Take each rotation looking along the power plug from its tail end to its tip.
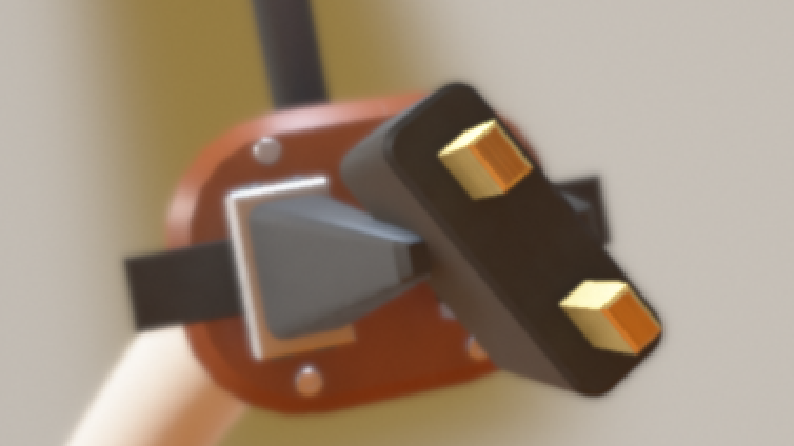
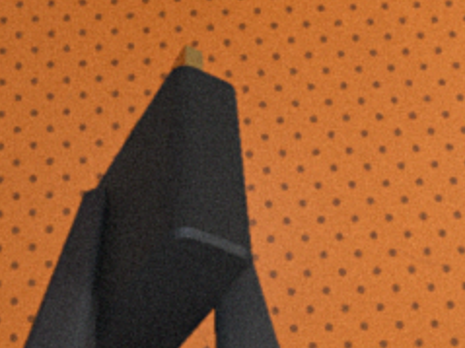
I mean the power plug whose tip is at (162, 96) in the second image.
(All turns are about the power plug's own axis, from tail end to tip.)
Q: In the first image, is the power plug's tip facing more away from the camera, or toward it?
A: Toward
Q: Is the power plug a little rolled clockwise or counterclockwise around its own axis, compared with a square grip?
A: Clockwise
